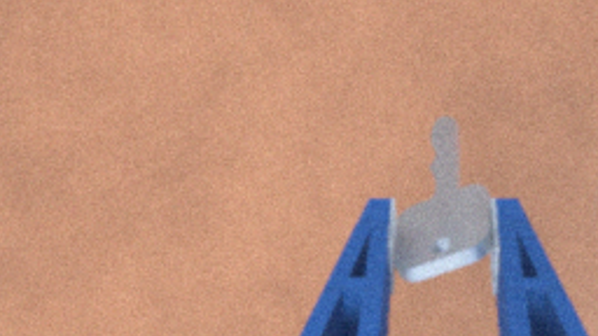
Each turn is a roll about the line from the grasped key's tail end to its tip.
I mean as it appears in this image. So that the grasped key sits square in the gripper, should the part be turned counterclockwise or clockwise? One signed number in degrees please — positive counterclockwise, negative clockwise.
-24
